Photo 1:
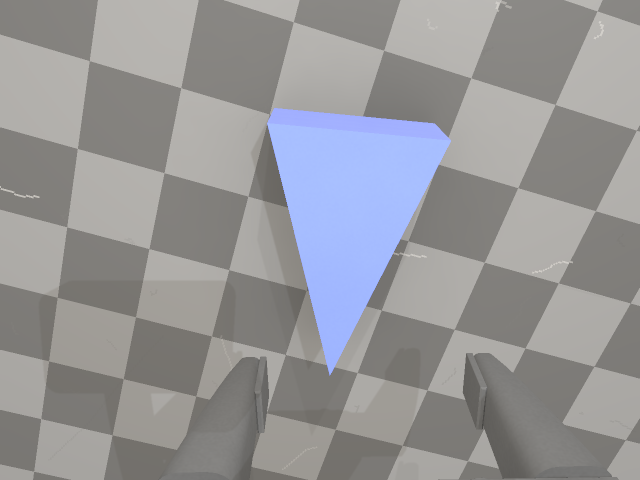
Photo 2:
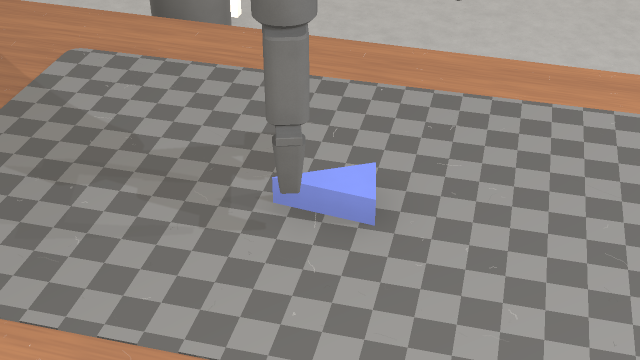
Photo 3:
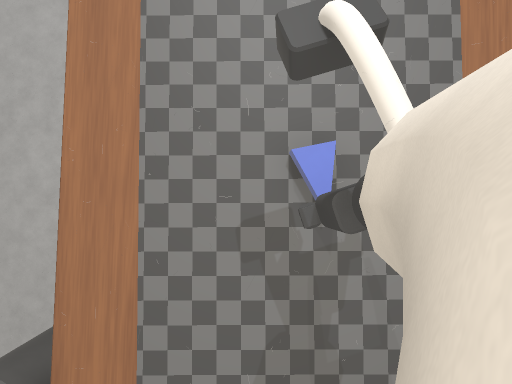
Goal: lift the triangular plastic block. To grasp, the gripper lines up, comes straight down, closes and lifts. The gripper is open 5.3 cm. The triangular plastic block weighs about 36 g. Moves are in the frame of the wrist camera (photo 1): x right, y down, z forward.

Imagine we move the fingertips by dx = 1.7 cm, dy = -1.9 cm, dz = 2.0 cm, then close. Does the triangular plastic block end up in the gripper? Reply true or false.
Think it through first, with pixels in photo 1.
Open fingertips: (329, 297) and (503, 294)
Their height above the table: 1.2 cm
Way in: a finger hits the triangular plastic block at (325, 331).
Answer: false

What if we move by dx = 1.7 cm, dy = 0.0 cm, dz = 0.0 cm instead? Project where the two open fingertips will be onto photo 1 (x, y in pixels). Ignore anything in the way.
(329, 375) and (525, 372)

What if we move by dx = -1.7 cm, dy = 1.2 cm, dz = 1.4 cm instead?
(215, 403) and (394, 400)
